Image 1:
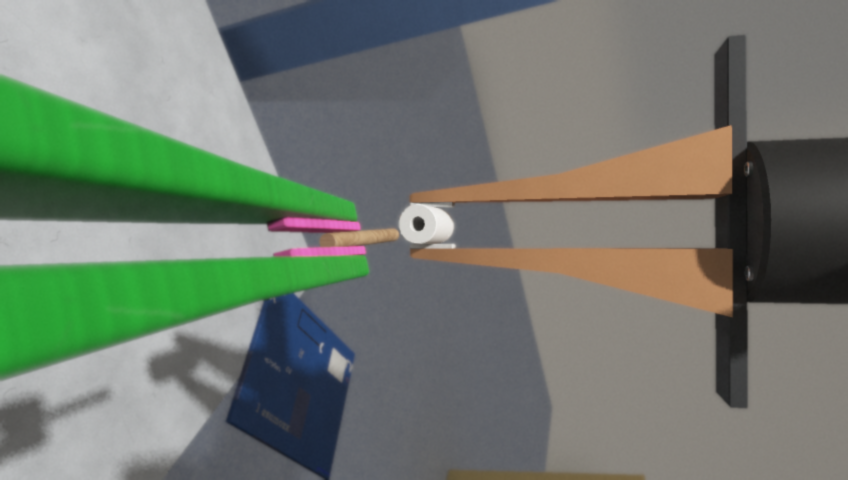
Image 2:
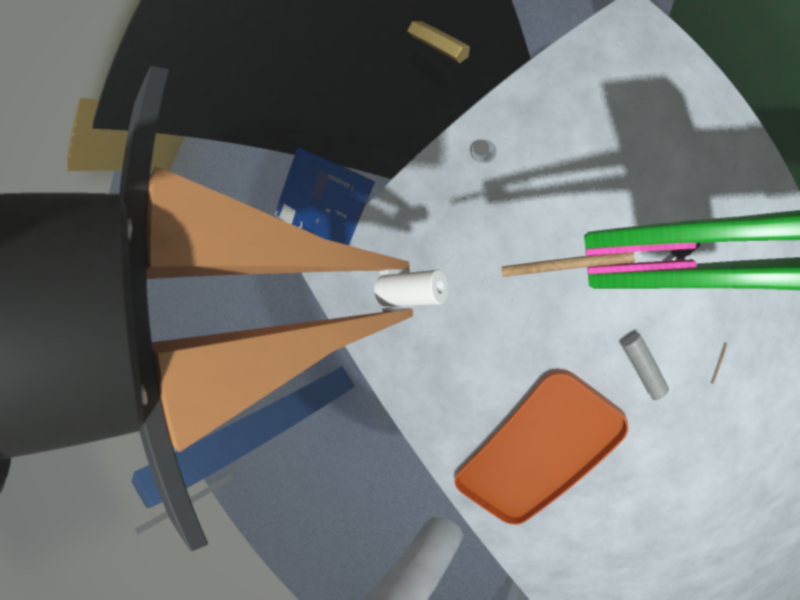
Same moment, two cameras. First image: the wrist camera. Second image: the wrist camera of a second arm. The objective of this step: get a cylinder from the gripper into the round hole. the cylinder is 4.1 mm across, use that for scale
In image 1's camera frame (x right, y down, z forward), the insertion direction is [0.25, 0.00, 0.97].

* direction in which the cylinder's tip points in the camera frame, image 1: [0.26, -0.04, 0.96]
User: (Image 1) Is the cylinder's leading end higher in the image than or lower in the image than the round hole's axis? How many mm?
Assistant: lower, 4.1 mm
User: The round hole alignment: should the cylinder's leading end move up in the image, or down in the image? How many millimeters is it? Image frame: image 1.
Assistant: up, 4.1 mm
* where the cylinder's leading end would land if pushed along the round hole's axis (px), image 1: (415, 235)
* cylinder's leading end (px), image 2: (502, 271)
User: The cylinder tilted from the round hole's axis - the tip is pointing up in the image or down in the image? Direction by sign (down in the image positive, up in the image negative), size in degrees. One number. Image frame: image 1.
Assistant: -2.5
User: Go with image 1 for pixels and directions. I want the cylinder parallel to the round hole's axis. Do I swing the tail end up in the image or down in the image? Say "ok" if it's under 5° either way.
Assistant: ok
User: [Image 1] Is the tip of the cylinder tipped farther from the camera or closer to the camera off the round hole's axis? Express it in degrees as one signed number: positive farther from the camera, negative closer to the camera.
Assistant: -0.5
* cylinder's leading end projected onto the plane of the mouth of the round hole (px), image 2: (440, 276)
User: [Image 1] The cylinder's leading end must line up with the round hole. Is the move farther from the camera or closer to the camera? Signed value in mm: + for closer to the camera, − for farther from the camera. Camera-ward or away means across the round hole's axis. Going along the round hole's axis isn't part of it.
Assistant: 0.4
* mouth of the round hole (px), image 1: (417, 224)
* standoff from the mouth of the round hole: 27.1 mm
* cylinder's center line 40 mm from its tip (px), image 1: (342, 240)
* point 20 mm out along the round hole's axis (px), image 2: (485, 283)
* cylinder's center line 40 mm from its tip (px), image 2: (609, 258)
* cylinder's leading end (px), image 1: (392, 234)
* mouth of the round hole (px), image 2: (440, 286)
